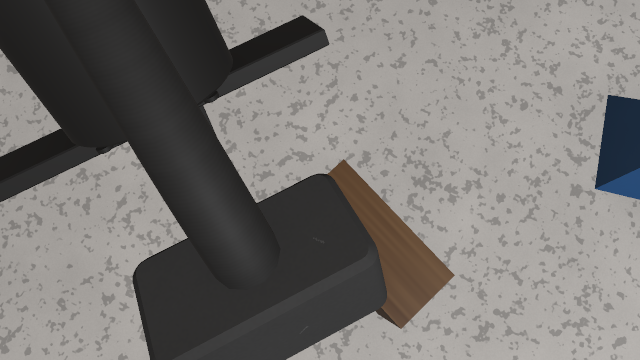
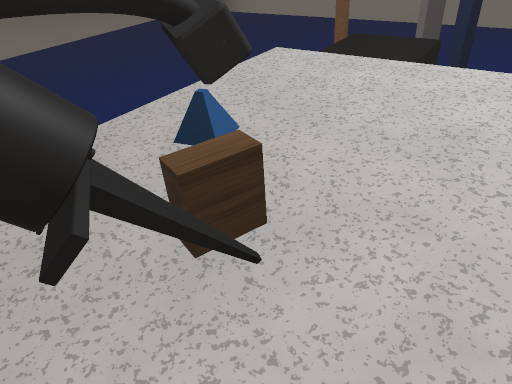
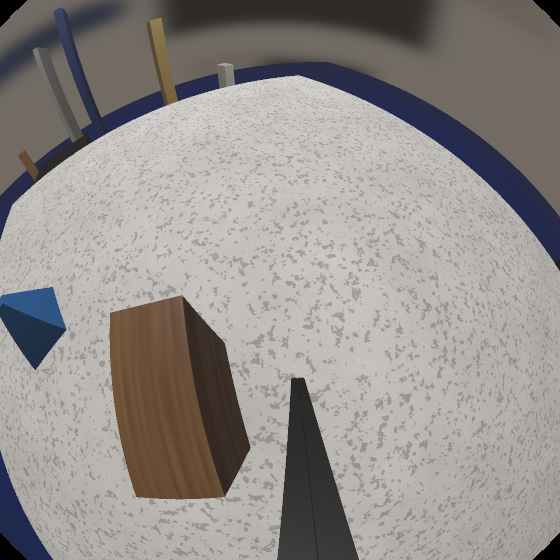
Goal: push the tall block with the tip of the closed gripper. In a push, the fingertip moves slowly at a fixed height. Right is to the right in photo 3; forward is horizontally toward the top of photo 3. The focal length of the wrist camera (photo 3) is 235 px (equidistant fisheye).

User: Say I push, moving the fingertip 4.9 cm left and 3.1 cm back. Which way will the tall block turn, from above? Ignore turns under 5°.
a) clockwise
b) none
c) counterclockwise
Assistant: a

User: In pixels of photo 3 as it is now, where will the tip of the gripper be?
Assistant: (198, 434)

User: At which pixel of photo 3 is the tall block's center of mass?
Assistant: (190, 400)
